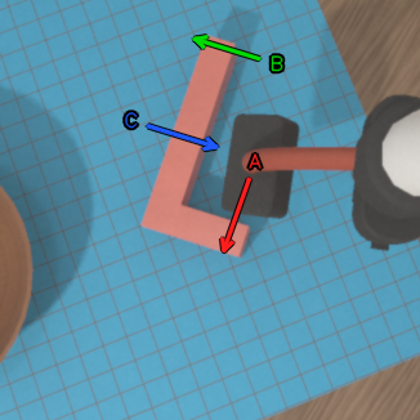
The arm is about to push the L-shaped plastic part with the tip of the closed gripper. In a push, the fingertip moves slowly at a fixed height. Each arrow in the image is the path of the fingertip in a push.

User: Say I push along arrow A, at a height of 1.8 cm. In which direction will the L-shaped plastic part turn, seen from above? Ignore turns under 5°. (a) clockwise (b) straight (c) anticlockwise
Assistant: a
